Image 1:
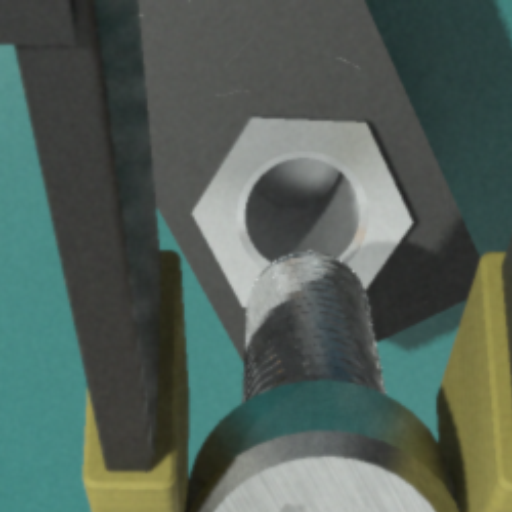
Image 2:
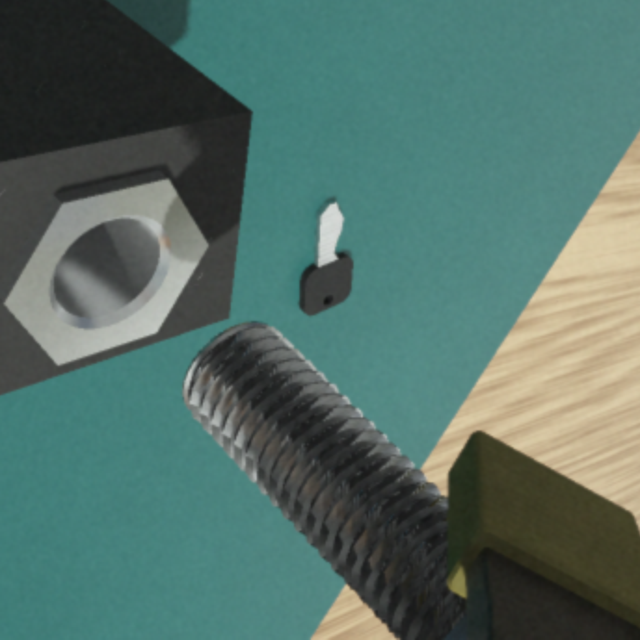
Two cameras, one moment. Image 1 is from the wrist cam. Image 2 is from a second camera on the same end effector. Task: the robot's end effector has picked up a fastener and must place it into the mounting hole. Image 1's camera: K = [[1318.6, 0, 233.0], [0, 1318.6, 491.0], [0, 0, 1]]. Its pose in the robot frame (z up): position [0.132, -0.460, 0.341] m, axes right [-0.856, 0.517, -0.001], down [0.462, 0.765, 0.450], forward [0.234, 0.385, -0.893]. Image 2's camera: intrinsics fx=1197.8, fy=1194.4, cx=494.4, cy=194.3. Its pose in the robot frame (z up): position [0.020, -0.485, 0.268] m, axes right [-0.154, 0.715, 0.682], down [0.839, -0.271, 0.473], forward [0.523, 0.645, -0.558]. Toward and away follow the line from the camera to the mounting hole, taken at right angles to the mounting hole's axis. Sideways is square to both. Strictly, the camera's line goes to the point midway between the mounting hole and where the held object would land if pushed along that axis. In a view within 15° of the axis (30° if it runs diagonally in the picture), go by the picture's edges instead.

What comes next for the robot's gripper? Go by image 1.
Move the fastener 0.2 cm to the right and 0.7 cm toward the viewer. Then guide it straight in.
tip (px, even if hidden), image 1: (307, 307)
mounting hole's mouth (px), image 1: (302, 217)
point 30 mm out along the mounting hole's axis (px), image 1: (311, 268)
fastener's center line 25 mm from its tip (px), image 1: (311, 367)
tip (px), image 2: (230, 366)
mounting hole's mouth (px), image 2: (112, 272)
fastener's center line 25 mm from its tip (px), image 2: (318, 457)
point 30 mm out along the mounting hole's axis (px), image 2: (204, 365)
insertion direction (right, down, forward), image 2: [-0.68, -0.47, 0.56]
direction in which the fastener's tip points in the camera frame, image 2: [-0.68, -0.50, 0.54]
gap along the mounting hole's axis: 2.9 cm
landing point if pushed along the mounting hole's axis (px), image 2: (142, 280)
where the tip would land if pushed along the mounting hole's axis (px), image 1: (299, 256)

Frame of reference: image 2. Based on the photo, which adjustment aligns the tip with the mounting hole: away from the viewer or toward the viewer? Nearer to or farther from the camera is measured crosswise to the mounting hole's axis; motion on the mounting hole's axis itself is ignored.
toward

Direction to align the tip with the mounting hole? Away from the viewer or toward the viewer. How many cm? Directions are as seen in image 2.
0.6 cm toward
